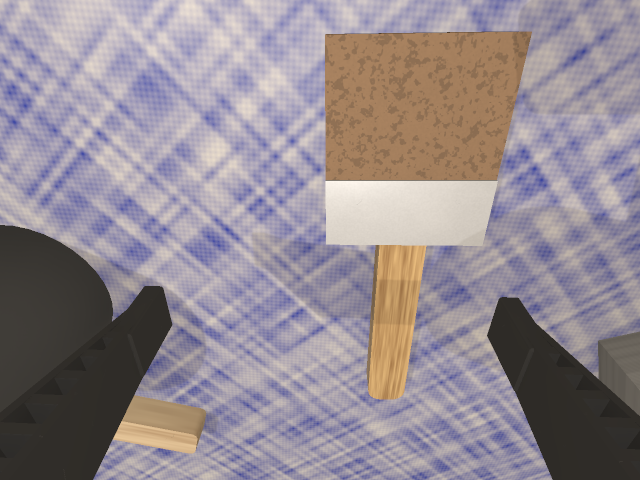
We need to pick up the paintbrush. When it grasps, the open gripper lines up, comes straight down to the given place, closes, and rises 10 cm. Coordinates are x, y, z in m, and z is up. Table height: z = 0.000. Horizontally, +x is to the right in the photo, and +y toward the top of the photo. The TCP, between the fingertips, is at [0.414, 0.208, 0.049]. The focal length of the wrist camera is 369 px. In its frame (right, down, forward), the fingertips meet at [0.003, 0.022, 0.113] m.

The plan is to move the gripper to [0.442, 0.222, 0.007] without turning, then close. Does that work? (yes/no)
yes

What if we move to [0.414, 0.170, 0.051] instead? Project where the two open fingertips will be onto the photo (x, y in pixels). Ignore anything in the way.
[188, 393] and [468, 405]

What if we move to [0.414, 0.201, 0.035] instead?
[188, 297] and [472, 306]

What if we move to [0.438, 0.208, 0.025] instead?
[261, 264] and [538, 273]
